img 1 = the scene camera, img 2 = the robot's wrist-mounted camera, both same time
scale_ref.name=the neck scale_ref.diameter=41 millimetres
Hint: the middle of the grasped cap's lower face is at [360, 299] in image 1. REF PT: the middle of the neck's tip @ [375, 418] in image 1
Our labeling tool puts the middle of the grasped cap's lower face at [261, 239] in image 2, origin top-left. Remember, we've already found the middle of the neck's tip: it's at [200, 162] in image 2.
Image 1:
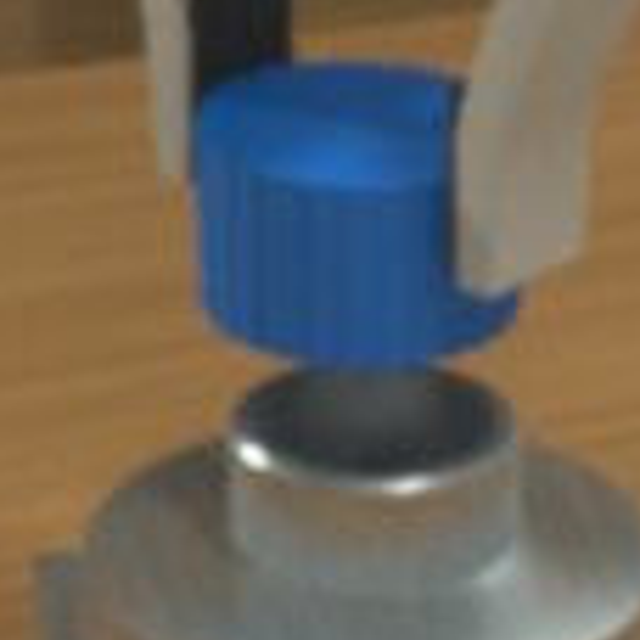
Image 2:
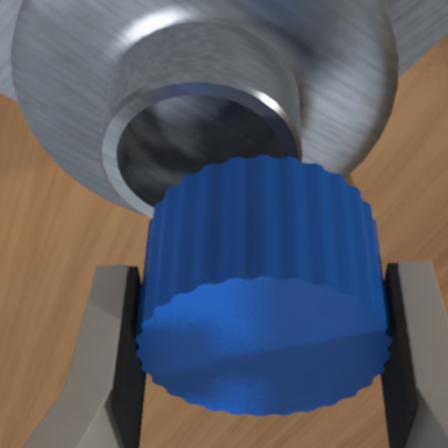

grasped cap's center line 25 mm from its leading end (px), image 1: [360, 139]
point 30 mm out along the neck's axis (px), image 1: [375, 227]
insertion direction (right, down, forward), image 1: [-0.10, 0.86, 0.50]
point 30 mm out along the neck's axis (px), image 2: [192, 280]
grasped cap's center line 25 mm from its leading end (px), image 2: [262, 343]
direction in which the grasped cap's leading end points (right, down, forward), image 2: [0.03, -0.79, 0.61]
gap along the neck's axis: 11.1 mm
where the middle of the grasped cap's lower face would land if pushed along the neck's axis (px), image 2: [260, 200]
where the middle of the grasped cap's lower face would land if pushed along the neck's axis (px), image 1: [360, 367]
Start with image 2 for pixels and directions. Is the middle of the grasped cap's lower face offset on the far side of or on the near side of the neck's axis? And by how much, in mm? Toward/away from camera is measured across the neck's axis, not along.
far side, 10.3 mm
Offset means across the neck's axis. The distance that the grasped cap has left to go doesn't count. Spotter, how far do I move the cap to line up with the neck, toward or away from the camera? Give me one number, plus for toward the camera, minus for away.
+10.3 mm
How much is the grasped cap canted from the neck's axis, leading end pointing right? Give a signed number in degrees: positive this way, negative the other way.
0.0
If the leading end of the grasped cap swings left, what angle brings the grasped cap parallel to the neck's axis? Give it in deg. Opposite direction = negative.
0.0
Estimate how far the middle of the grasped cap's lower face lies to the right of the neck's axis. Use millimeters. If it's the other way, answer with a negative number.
12.7
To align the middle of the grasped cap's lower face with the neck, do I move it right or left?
left
